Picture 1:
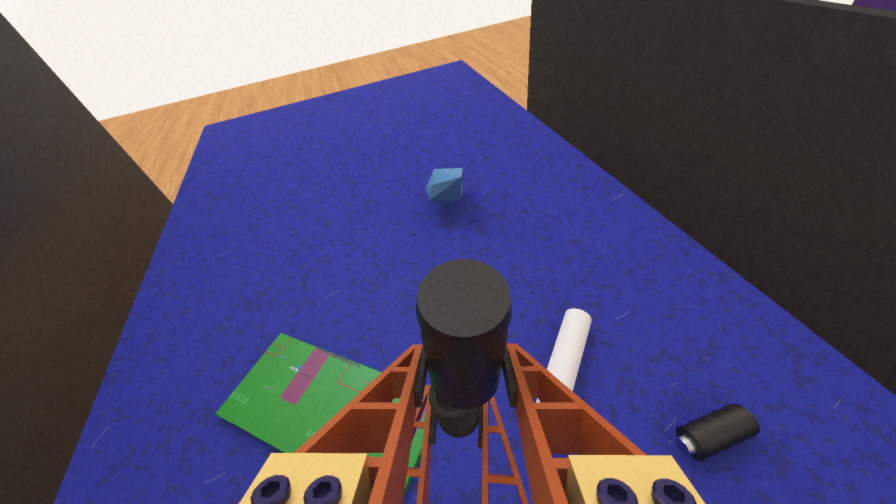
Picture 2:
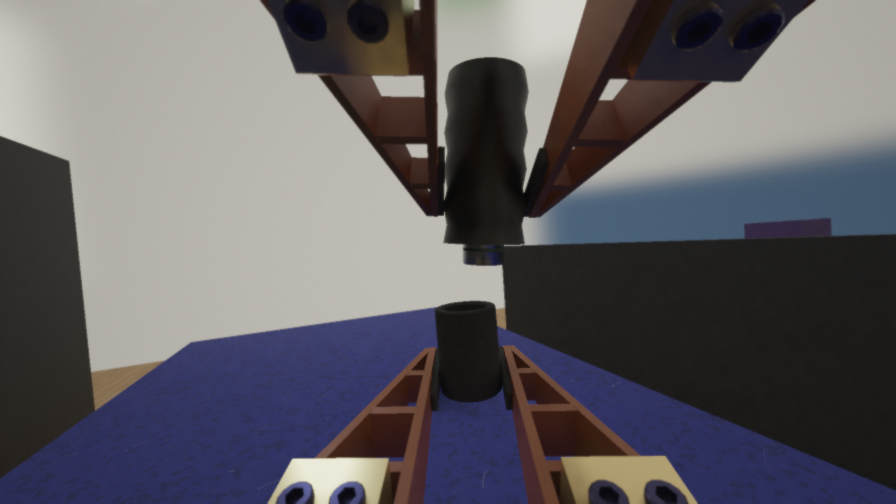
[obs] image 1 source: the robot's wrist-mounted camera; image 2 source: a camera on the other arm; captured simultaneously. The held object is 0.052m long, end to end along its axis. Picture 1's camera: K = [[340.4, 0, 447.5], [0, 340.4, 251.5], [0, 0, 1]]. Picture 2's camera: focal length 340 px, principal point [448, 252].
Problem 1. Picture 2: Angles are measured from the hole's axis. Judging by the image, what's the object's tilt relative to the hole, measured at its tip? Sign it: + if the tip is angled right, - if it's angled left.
-6°
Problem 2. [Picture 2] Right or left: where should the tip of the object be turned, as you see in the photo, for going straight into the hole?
right
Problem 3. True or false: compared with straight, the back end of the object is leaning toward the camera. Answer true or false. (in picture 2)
true
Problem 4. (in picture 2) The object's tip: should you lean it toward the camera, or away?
toward
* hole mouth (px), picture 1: [451, 393]
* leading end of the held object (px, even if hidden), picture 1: [464, 379]
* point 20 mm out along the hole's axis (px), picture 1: [443, 370]
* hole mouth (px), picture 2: [464, 306]
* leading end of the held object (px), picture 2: [483, 263]
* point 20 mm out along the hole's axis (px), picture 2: [458, 236]
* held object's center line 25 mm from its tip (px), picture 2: [484, 175]
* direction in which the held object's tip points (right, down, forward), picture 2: [-0.01, 1.00, 0.07]
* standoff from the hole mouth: 11.6 mm
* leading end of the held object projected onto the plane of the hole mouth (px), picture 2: [486, 304]
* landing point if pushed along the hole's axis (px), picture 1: [468, 392]
